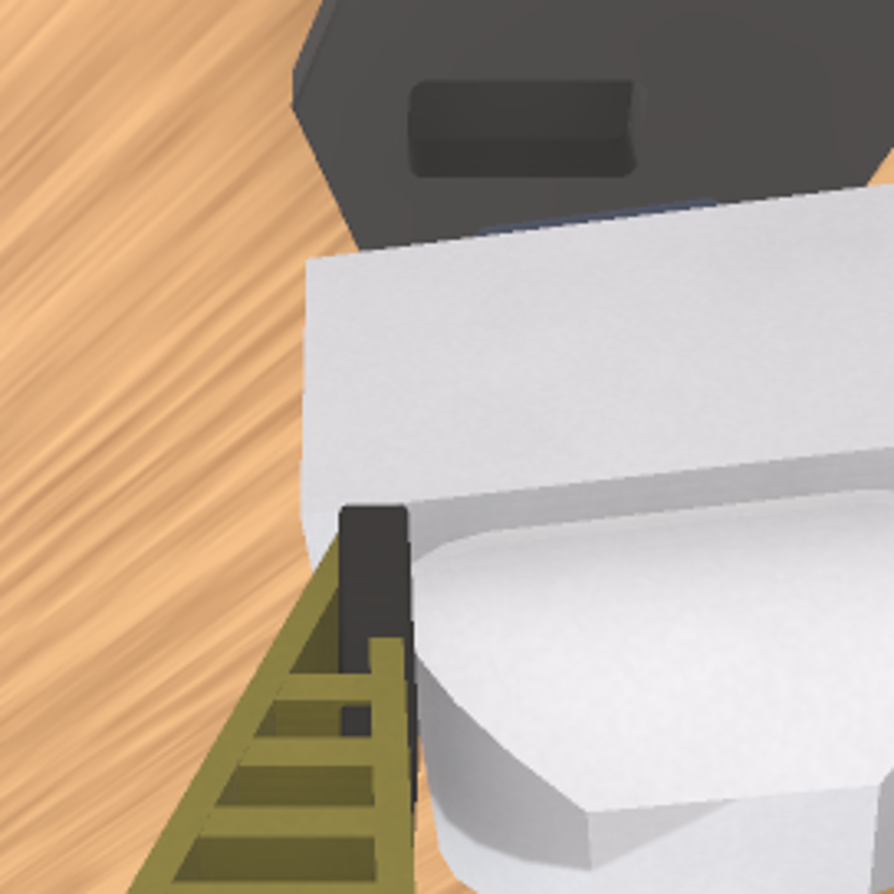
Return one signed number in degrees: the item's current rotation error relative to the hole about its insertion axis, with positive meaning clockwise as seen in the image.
-9

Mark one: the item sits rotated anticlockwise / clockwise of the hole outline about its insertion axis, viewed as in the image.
anticlockwise

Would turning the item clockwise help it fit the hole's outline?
Yes.

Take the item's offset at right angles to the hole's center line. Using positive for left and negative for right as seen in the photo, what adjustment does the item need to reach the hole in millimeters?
+5 mm

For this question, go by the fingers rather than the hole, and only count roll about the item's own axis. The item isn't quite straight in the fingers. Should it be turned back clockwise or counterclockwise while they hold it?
It should be turned back clockwise, 9 degrees.

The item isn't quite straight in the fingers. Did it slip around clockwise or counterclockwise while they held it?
It slipped around counterclockwise, 9 degrees.
